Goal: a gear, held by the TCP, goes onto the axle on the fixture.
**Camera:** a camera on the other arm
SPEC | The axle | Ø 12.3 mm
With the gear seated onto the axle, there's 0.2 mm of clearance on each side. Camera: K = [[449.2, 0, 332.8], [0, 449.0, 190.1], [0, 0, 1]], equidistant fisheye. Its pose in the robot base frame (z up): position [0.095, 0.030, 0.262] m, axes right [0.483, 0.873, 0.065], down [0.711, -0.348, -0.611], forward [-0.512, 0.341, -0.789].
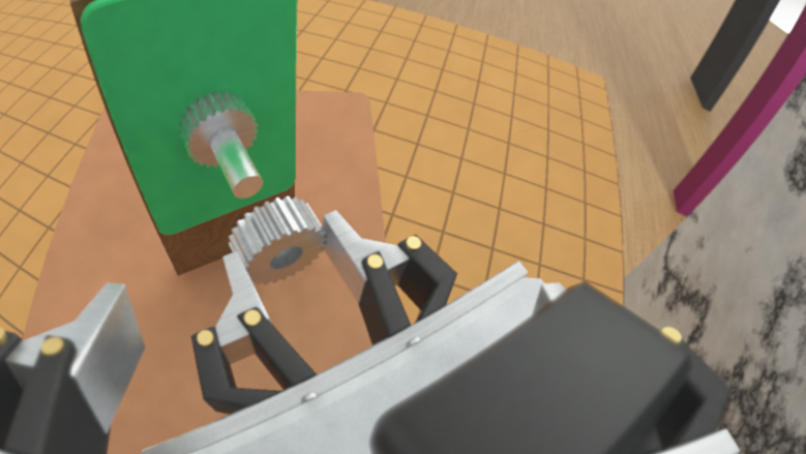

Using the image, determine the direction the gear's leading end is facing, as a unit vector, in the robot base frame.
[-1.00, 0.00, 0.00]
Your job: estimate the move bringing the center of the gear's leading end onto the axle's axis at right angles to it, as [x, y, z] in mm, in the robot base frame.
[0.0, 0.0, -0.1]
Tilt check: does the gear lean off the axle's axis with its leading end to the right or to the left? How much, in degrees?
0°
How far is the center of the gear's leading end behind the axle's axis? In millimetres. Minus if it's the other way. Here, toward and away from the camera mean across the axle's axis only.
-0.1
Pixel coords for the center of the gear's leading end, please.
[270, 227]
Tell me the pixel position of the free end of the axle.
[248, 187]
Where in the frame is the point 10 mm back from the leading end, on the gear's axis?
[281, 249]
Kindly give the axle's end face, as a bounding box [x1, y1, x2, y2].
[233, 175, 262, 198]
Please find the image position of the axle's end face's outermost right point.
[262, 179]
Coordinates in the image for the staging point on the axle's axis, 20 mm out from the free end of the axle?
[269, 226]
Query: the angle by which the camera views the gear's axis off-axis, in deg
59°
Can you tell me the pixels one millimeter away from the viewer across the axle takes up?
1.6
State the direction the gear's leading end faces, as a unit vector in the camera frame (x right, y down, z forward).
[-0.48, -0.71, 0.51]
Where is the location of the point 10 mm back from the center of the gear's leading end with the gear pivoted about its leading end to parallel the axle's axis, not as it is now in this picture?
[281, 249]
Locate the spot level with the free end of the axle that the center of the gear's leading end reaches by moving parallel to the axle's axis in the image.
[248, 187]
